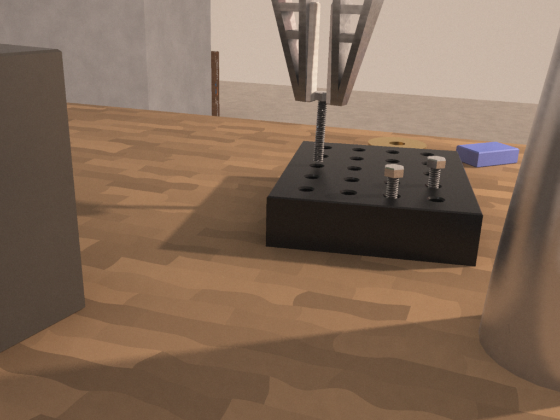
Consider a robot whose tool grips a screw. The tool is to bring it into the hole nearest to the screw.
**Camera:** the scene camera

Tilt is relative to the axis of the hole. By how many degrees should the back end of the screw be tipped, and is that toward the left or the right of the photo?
1.6°, toward the left.
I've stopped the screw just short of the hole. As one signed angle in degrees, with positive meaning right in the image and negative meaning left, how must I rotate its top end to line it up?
-1.6°
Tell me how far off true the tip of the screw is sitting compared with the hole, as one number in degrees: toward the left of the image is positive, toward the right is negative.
1.6°
